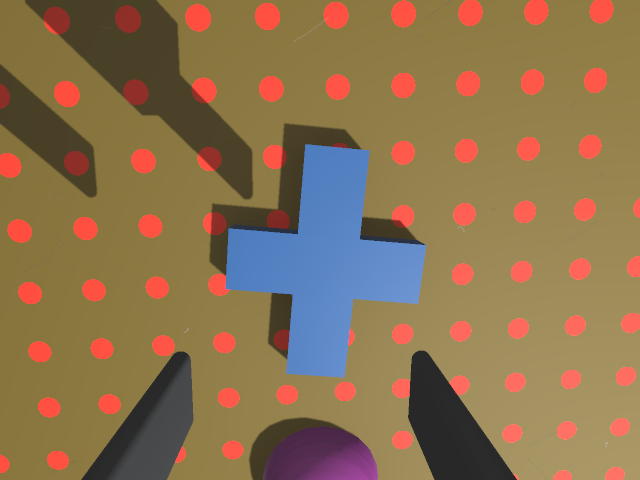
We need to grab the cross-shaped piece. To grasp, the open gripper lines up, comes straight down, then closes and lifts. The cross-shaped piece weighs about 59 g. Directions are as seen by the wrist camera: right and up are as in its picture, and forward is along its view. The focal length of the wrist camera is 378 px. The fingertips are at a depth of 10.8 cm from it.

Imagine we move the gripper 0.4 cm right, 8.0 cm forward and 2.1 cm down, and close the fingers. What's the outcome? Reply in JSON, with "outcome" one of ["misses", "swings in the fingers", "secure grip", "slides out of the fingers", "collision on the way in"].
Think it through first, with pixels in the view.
Open fingertips: (255, 366) and (379, 365)
Their height above the table: 0.7 cm
Way in: clear.
The fingers overlap it by 0.7 cm from their tips.
Width at the pads: 2.8 cm
Once gripped, the pads press on it head-on.
Weight: about 59 g
Center of mass: (325, 263), 4.9 cm horizontally from the middle of where it's gripped
The pads can hold that.
Answer: {"outcome": "secure grip"}
